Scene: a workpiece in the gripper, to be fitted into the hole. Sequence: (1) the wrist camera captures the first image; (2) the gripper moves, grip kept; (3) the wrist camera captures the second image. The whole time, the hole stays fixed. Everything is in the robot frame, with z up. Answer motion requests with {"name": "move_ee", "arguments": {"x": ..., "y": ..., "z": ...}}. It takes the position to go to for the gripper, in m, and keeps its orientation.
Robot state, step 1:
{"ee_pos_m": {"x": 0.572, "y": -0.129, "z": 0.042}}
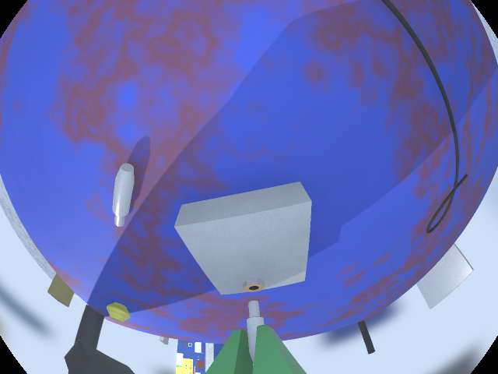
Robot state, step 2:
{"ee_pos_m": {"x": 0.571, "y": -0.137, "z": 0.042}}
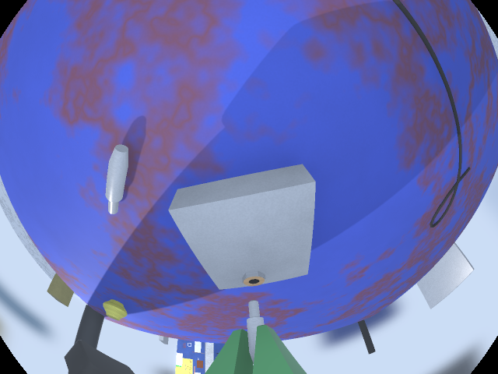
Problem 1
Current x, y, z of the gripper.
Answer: {"x": 0.571, "y": -0.137, "z": 0.042}

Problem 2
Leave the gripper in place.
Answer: {"name": "move_ee", "arguments": {"x": 0.571, "y": -0.137, "z": 0.042}}
